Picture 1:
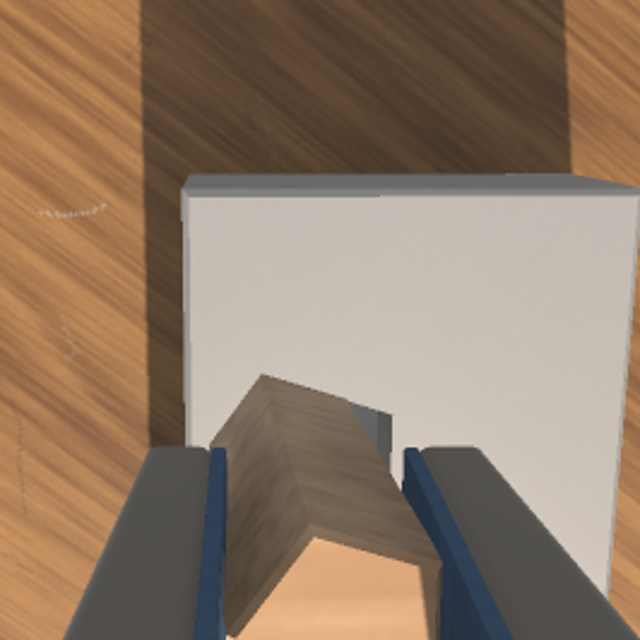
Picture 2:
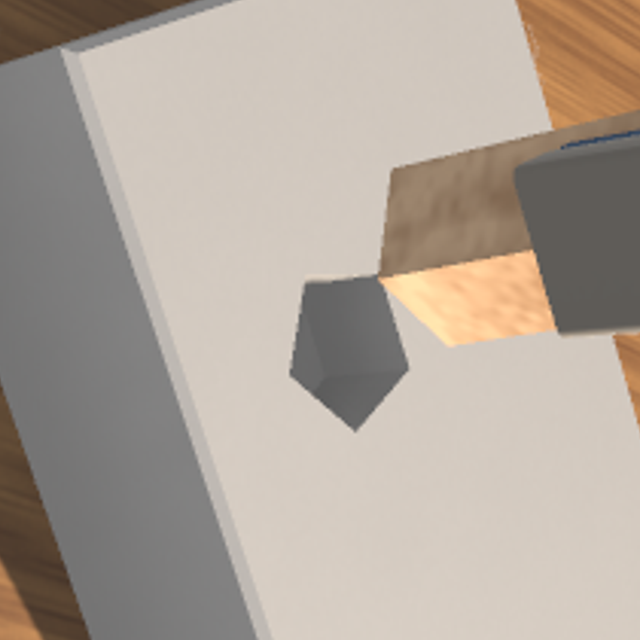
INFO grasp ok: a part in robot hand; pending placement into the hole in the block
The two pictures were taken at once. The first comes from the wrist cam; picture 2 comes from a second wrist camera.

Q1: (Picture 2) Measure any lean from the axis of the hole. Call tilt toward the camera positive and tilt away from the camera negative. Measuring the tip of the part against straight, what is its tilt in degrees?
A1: +2°

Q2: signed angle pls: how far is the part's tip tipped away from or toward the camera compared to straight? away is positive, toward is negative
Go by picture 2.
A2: -2°

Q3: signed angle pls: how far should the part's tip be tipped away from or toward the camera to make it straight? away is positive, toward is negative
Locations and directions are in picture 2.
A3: +2°

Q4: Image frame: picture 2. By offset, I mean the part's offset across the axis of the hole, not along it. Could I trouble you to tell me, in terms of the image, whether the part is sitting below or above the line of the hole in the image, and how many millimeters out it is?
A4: Above, 6.7 mm

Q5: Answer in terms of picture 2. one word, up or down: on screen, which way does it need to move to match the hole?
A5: down

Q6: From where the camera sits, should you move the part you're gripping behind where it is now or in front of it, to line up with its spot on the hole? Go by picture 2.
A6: Behind

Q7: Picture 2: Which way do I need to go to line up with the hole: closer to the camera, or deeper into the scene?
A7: Deeper into the scene.

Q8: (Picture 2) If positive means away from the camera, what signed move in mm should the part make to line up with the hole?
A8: +10.0 mm
